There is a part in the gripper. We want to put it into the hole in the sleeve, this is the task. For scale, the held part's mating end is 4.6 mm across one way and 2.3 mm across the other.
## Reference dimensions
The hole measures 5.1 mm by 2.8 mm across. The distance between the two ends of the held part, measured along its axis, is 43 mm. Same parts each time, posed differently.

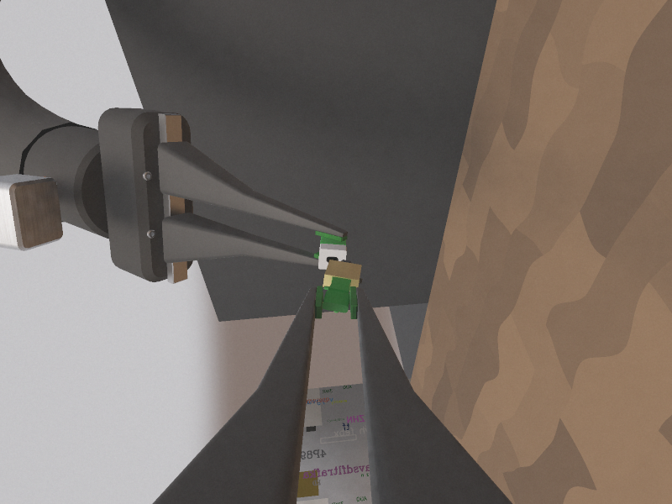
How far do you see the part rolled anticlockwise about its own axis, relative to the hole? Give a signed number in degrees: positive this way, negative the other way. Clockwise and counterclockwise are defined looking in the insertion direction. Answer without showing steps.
-3
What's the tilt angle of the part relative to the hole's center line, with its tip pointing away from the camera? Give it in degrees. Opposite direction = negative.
0
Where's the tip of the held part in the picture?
[346, 262]
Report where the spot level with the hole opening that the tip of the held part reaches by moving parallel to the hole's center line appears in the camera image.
[346, 258]
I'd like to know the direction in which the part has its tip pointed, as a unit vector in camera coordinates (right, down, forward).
[0.11, -0.33, 0.94]
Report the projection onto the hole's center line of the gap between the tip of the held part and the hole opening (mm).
5

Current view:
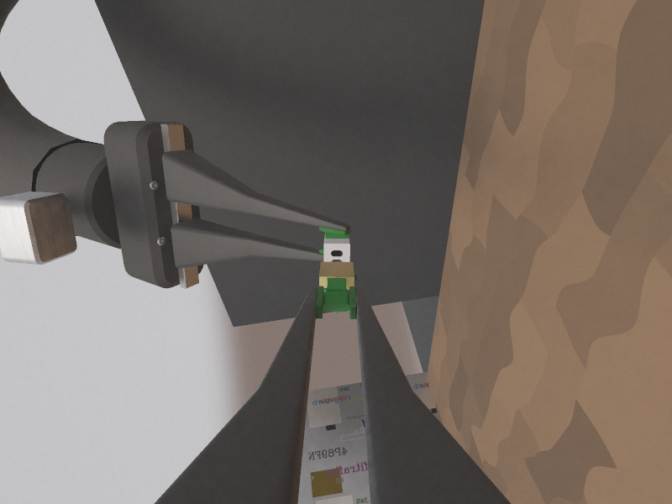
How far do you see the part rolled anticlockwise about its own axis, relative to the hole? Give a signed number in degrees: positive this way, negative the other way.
0
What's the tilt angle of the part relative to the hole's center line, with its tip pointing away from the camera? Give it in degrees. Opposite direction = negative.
0
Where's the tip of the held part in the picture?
[336, 262]
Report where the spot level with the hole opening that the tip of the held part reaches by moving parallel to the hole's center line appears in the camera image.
[336, 253]
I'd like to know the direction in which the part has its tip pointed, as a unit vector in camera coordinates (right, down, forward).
[0.01, -0.33, 0.94]
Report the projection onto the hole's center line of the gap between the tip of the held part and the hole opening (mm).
11

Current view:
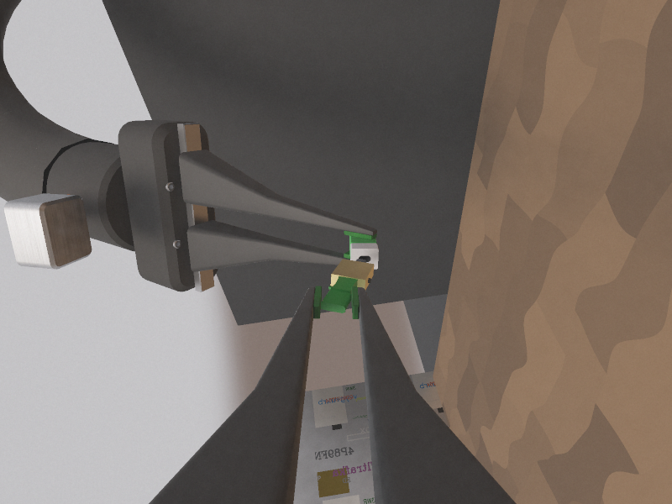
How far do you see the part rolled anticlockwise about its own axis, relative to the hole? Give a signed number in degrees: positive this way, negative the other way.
-3
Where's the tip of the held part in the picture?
[361, 261]
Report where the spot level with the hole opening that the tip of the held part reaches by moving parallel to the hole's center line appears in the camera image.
[360, 257]
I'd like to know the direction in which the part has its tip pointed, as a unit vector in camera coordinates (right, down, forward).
[0.28, -0.34, 0.90]
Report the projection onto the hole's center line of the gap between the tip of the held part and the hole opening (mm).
5
